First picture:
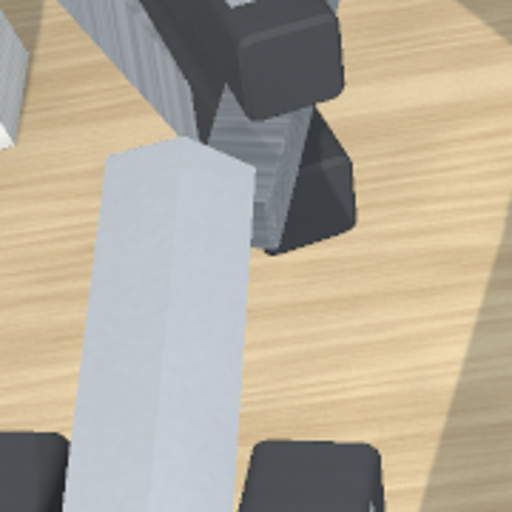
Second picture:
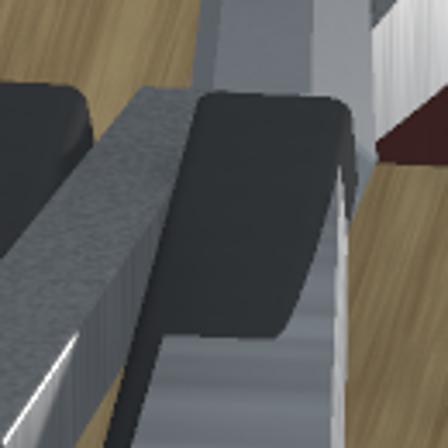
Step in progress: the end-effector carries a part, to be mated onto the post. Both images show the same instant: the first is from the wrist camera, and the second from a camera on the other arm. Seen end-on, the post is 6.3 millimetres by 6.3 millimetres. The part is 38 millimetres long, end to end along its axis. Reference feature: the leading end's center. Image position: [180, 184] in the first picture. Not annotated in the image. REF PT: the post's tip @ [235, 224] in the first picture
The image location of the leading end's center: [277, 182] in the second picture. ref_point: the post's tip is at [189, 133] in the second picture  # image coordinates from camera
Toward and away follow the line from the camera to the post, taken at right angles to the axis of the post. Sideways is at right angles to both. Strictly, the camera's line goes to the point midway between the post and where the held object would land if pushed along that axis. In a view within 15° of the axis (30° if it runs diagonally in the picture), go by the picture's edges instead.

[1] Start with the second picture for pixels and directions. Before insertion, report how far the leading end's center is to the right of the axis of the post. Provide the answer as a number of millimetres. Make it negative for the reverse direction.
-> 5.1
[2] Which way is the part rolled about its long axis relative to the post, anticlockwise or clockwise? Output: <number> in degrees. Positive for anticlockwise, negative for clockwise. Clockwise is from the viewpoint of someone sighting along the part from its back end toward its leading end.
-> 19
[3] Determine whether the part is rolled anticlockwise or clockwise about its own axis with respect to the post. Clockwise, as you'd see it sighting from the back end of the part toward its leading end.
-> anticlockwise
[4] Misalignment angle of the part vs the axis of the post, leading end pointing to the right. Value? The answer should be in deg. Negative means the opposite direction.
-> 10
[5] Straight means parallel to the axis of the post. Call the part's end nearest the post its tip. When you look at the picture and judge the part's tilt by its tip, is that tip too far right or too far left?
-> The tip is too far right.
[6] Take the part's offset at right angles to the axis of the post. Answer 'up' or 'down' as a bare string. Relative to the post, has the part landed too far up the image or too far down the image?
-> down
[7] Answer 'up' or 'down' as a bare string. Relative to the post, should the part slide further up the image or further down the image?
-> up
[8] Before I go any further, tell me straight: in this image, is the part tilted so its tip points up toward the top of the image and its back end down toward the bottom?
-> No
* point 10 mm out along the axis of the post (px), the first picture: [210, 313]
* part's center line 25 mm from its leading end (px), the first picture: [153, 463]
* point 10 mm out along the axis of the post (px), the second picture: [224, 83]
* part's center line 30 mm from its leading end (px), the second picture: [284, 2]
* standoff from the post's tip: 1.3 mm
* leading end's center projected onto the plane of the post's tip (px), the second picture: [272, 189]
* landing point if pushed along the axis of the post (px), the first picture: [183, 172]
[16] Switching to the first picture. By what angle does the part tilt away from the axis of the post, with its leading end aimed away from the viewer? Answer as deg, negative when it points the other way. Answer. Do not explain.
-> -8
